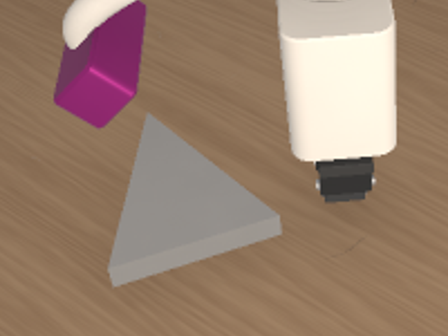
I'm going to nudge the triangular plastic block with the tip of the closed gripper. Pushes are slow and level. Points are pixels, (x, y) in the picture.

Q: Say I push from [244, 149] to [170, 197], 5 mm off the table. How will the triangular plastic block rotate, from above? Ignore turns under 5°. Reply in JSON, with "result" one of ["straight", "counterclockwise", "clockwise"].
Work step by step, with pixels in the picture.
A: In the picture, it goes mostly left.
The center of mass is at [180, 203].
The push's line passes above the center of mass.
Pushing left, above the center of mass, turns it counterclockwise.
Answer: {"result": "counterclockwise"}
